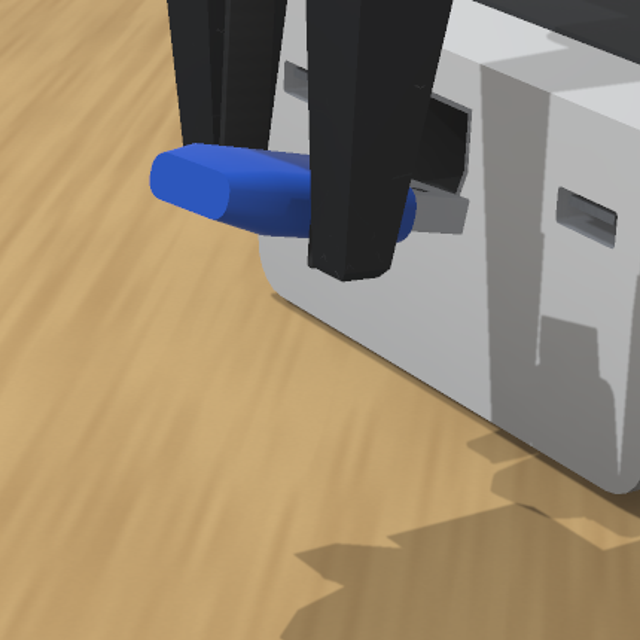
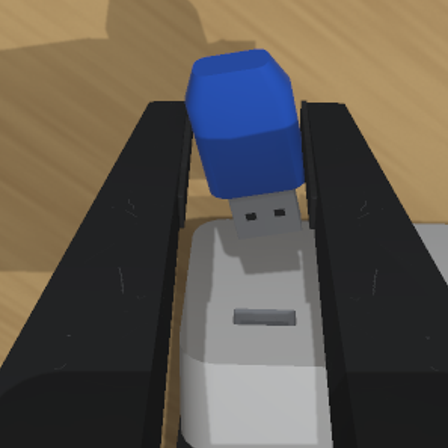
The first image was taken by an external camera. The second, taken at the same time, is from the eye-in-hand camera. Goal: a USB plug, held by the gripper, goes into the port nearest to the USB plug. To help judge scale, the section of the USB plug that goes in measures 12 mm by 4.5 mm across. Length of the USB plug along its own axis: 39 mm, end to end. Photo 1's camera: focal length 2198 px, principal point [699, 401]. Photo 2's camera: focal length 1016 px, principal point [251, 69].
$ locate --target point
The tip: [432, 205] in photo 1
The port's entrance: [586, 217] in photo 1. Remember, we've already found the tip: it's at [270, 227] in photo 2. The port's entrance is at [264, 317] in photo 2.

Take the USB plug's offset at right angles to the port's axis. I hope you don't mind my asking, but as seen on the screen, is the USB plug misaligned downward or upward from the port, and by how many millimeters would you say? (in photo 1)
Upward, 4.3 mm
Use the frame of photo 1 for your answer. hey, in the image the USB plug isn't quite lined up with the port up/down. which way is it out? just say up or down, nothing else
up
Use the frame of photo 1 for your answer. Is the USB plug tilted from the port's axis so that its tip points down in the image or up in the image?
down
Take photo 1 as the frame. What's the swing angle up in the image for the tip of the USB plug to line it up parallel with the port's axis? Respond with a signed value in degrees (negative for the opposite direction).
8
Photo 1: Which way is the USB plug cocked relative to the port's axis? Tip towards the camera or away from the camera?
away
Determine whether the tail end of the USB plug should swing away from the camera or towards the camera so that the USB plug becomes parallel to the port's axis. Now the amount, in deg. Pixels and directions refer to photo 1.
away, 15 degrees
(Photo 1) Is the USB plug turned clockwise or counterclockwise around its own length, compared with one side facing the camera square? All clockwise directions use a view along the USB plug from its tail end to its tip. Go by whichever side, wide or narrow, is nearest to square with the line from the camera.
clockwise
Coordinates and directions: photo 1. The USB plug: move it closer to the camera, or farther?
Farther
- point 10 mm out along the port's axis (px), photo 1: [524, 226]
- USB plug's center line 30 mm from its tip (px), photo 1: [251, 190]
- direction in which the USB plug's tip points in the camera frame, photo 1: [0.57, -0.02, 0.82]
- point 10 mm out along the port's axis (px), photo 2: [265, 276]
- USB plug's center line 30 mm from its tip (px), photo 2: [240, 105]
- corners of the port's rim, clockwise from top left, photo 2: [233, 308], [295, 310], [296, 326], [232, 324]
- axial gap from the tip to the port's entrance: 24.3 mm
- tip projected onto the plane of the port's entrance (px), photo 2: [267, 331]
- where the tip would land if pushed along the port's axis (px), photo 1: [586, 184]
